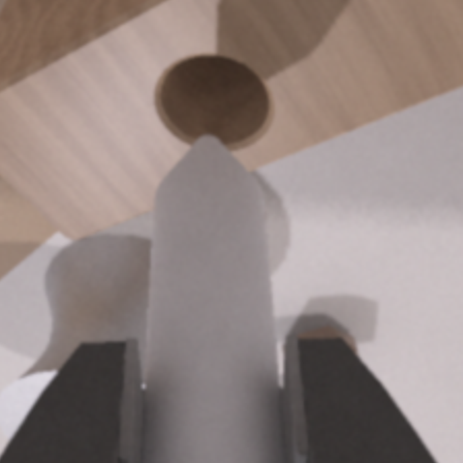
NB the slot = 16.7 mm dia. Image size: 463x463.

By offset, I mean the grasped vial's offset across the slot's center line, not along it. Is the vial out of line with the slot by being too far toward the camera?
No
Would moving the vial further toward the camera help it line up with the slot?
Yes
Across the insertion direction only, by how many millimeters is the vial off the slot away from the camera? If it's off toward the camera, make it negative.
+2.3 mm
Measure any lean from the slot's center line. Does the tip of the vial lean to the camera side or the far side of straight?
It leans to the far side, by 7.5°.
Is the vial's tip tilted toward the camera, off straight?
No.
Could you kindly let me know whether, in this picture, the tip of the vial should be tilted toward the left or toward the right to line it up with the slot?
The tip should be tilted toward the right.
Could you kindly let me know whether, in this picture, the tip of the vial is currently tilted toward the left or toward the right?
The tip is tilted toward the left.
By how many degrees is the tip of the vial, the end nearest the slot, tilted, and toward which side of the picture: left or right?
8.0° to the left
